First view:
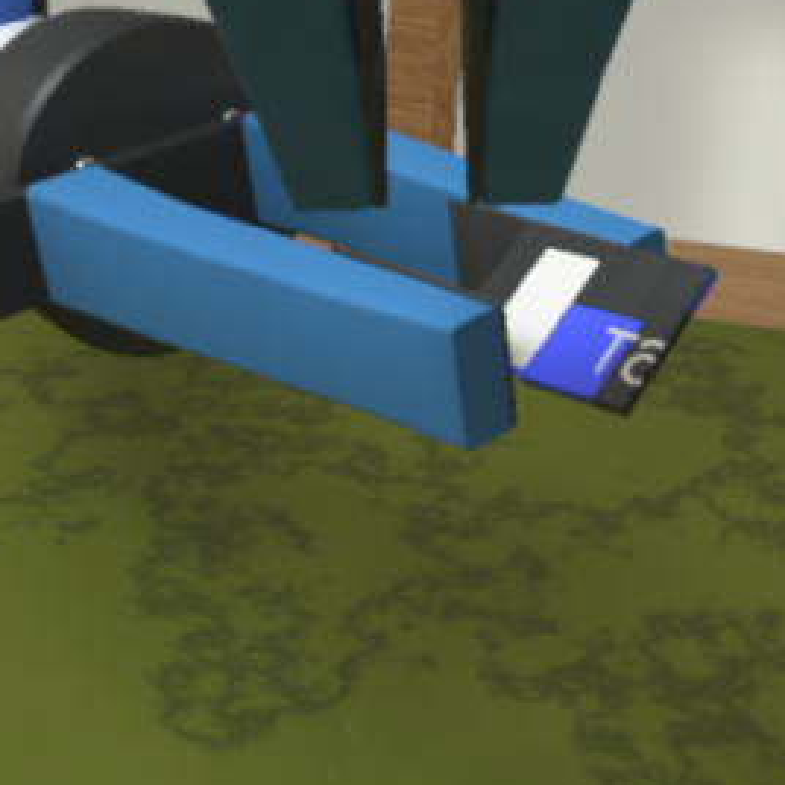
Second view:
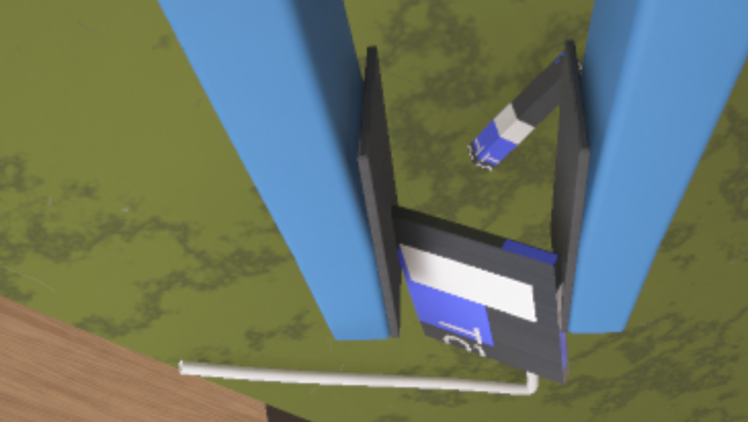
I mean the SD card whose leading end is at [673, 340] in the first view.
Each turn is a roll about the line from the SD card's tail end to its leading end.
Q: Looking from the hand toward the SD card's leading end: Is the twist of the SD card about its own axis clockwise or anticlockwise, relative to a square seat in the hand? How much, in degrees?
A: 27 degrees clockwise
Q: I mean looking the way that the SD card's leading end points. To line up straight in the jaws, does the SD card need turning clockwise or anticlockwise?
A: anticlockwise
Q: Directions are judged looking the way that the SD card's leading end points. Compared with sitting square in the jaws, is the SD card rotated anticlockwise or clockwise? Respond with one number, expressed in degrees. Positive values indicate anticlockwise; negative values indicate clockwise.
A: -27
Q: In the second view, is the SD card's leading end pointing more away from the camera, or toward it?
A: away
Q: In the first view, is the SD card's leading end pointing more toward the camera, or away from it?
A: toward
